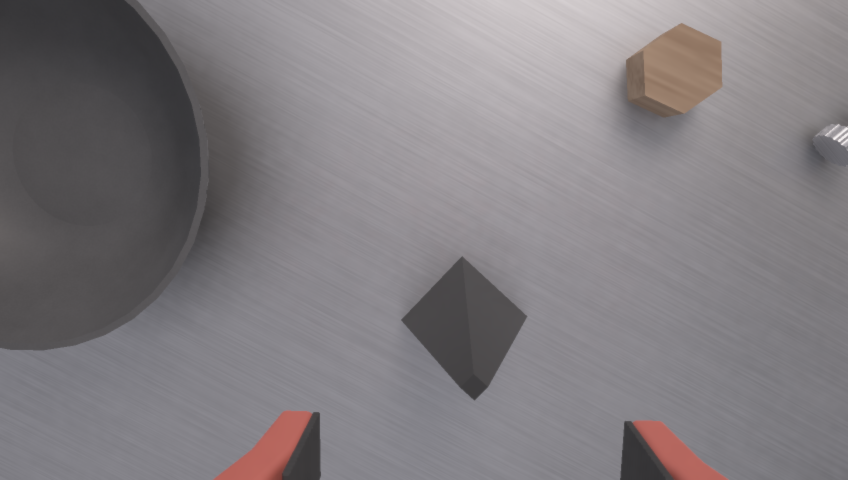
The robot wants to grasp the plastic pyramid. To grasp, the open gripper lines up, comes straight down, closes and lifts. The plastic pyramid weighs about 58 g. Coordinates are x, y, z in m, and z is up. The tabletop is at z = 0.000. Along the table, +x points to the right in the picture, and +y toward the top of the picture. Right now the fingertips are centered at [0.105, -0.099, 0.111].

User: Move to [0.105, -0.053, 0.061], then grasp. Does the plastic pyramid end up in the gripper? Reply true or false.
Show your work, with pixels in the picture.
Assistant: Open fingertips: [346, 260] and [581, 265]
Their height above the table: 0.061 m
Way in: clear.
Between the pads: nothing. They close 0.018 m to the side of it.
Answer: false

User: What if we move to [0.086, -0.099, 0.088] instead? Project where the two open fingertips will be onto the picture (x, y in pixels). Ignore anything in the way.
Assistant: [280, 407] and [540, 414]
